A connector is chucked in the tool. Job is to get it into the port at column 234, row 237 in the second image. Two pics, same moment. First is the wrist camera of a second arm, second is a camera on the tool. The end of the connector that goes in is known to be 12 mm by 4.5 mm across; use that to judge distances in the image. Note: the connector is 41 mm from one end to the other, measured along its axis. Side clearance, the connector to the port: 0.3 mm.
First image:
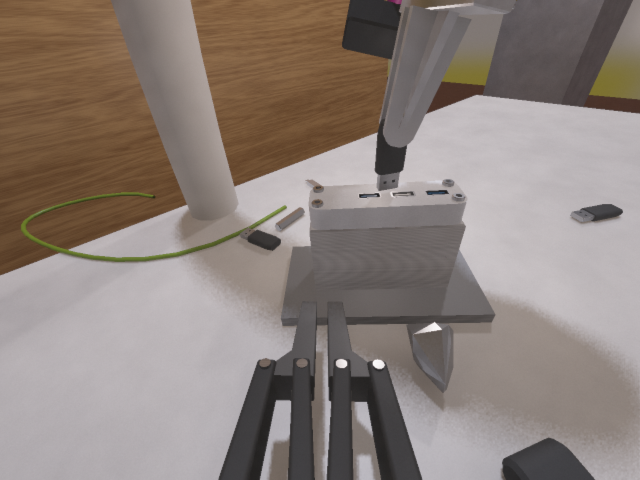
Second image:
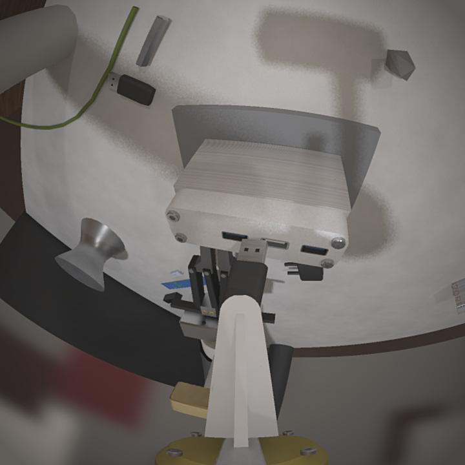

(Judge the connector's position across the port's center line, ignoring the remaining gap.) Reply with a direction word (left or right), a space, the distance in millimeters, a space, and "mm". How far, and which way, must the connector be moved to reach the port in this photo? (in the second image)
left 10 mm

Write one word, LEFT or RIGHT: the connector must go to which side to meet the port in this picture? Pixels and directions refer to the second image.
LEFT

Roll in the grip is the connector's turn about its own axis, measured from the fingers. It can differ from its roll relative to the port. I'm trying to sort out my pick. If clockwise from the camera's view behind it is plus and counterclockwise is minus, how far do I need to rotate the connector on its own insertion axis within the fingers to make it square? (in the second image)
12°

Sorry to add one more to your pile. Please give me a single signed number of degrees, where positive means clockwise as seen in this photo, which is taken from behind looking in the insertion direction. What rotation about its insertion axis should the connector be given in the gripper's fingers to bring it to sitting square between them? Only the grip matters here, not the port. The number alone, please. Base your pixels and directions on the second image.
12

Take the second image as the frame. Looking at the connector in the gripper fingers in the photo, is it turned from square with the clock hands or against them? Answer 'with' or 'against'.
against

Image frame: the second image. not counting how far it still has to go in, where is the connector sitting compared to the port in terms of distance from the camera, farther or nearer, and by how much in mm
nearer, 5 mm

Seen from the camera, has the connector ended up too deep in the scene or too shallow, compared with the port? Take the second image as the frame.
Too shallow

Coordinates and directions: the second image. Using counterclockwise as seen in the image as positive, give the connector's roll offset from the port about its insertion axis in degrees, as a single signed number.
12

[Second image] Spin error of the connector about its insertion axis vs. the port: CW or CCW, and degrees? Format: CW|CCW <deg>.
CCW 12

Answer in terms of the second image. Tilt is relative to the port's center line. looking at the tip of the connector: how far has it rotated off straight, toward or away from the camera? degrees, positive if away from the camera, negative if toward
-8°

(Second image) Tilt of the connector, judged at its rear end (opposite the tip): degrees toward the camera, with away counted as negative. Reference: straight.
-8°

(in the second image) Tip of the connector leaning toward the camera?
Yes
